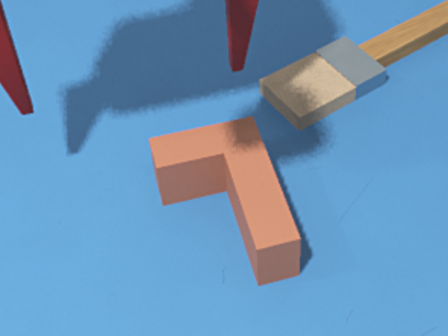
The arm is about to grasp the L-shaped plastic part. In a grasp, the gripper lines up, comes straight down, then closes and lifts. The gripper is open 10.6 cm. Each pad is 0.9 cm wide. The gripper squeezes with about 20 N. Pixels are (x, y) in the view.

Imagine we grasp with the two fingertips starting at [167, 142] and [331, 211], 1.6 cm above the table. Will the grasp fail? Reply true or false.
true
